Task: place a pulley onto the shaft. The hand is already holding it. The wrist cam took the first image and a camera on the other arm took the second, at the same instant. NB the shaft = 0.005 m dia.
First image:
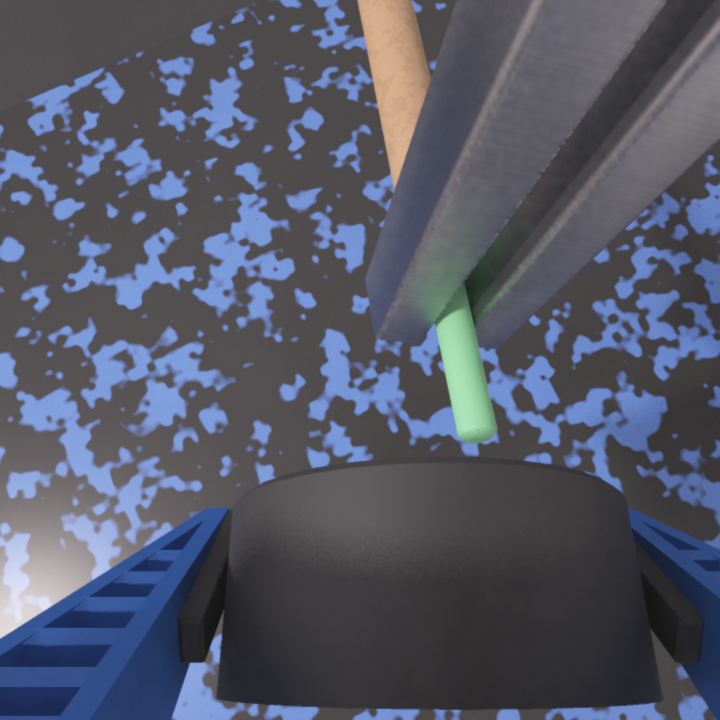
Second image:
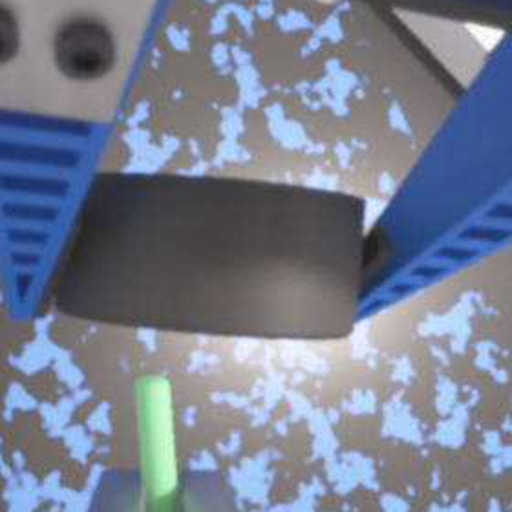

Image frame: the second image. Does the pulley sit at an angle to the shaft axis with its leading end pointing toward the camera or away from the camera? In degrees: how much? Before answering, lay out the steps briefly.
If it were straight, the pulley would be seen about 87° from end-on
It's seen about 86° from end-on
Its back end leans 87 - 86 = 1° toward the camera, so its leading end points away from the camera
Answer: Away, 1 deg

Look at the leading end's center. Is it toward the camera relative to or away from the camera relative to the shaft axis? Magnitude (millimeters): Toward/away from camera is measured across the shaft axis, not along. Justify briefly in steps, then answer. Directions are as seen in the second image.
The second image: leading end at [201, 321], shaft at [151, 377]
The first image: leading end at [423, 510], shaft at [479, 440]
Let g be the gap along the axis, d the offset away from the second image's camera, and s the offset to the right in the second image
s ≈ 8.2 mm
In the second image it looks 7.7 mm out along the axis: 0.99 g + 0.12 d = 7.7
In the first image it looks -8.1 mm across the axis (right is positive): -0.55 d - 0.84 s = -8.1
Solving: g = 7.5 mm, d = 2.2 mm
Answer: Away, 2.2 mm

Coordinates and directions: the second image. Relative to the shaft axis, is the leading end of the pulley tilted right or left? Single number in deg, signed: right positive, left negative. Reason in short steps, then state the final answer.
Leading end at [201, 321]
10 mm back along its center line: [207, 255]
If it were straight, that would be at [196, 255]
The difference has a component of 10.6 px right
At about 6.65 px/mm, that's 10.6 / 6.65 = 1.6 mm
Its back end leans asin(1.6 / 10) = 9° that way, so its leading end points left
Answer: -9

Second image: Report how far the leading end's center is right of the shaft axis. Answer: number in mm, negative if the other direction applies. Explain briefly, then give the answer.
Leading end at [201, 321], shaft at [151, 377]
Gap along the axis ≈ 7.6 mm
Pushed straight on, it lands at [205, 371]
Its miss has a component of 54.5 px right
Scale that way ≈ 6.67 px/mm
Offset = 54.5 / 6.67 = 8.2 mm
Answer: +8.2

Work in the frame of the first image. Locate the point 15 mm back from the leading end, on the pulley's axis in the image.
[430, 648]

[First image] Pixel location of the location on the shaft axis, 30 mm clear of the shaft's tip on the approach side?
[537, 709]

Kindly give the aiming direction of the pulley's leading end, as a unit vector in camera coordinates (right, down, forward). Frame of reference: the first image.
[0.00, -0.90, 0.43]

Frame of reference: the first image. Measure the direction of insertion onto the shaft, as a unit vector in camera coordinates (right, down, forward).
[-0.14, -0.92, 0.36]

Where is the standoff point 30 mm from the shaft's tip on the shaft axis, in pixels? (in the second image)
[135, 175]

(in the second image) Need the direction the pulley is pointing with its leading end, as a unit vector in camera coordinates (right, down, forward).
[-0.08, 1.00, 0.05]

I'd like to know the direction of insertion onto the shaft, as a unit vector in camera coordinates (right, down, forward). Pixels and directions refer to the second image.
[0.08, 1.00, 0.02]

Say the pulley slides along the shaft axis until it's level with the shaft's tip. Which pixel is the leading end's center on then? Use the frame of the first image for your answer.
[413, 448]

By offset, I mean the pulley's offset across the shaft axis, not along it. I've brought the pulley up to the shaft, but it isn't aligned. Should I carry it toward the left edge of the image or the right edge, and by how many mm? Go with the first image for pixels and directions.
The right edge, 8.2 mm

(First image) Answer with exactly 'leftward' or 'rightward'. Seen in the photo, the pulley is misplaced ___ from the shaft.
leftward
